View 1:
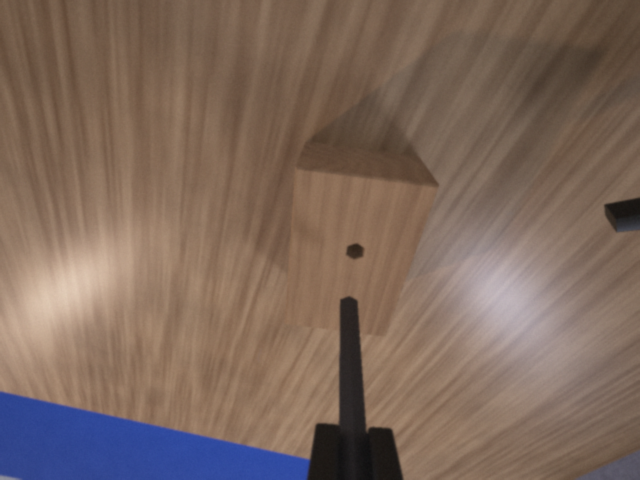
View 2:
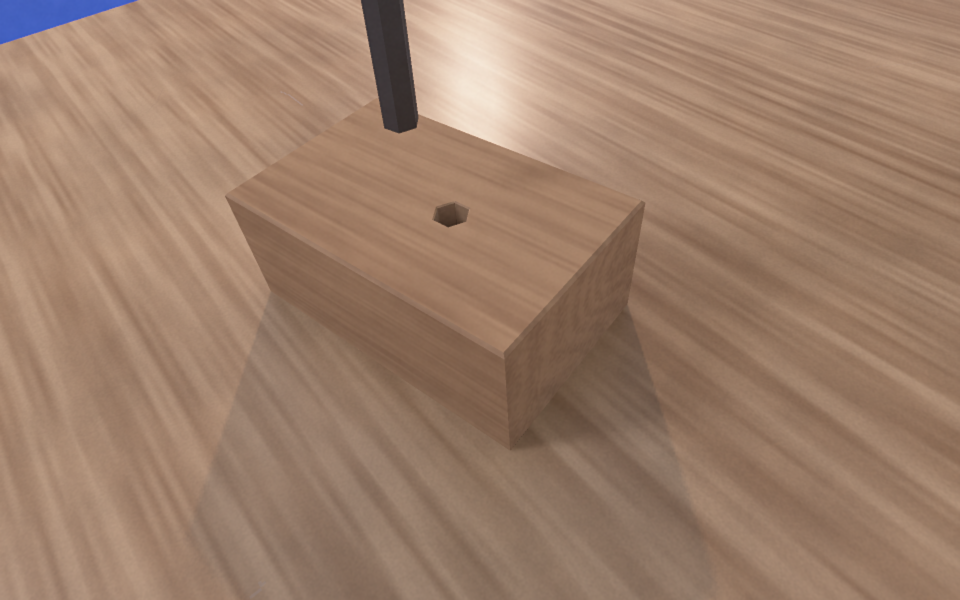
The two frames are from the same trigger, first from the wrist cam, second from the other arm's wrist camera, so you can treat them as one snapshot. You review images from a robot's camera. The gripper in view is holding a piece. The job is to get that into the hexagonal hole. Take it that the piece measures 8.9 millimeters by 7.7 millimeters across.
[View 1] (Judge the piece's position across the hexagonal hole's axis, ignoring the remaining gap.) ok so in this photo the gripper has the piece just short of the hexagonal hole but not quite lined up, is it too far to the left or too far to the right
too far to the left

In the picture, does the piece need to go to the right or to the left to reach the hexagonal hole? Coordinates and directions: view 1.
It needs to go to the right.

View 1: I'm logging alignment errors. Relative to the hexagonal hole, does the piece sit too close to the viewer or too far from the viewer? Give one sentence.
It sits too far from the viewer.

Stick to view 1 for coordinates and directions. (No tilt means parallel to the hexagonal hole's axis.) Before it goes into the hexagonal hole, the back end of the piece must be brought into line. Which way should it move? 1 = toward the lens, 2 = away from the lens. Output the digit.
2

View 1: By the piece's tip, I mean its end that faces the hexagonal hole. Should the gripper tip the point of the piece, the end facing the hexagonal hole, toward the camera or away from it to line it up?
Toward the camera

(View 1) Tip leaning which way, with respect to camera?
Away from the camera.

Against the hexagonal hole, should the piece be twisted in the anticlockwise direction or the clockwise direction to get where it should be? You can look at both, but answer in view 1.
clockwise

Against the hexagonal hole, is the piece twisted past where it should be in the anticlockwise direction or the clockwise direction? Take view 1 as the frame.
anticlockwise

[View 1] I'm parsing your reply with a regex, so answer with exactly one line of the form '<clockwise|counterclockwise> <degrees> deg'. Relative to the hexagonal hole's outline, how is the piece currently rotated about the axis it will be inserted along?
counterclockwise 6 deg
